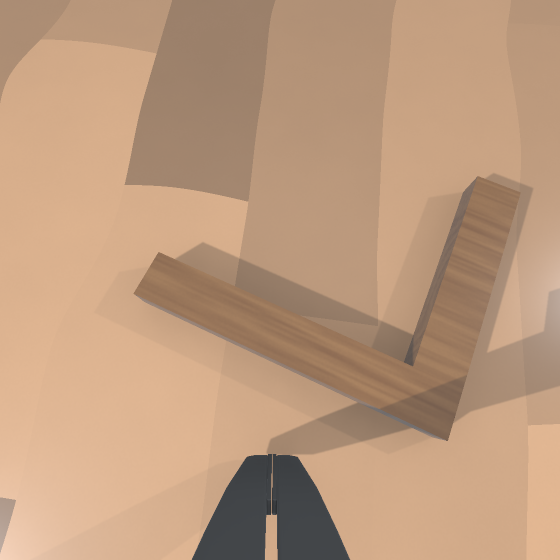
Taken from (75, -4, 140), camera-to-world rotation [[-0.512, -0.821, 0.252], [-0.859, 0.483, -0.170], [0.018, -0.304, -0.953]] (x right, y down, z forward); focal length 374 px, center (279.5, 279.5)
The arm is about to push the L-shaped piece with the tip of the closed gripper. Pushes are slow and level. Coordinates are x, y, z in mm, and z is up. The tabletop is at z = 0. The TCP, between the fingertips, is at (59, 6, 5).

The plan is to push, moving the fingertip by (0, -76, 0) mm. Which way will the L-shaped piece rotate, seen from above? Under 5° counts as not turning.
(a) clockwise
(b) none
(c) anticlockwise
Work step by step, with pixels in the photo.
The push goes from (272, 460) to (451, 341).
In the photo, it goes mostly right.
The center of mass is at (365, 314).
The push's line passes below the center of mass.
Pushing right, below the center of mass, turns it counterclockwise.
Answer: c

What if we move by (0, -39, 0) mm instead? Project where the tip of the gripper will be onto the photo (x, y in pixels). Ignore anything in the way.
(369, 396)

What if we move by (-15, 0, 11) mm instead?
(298, 514)
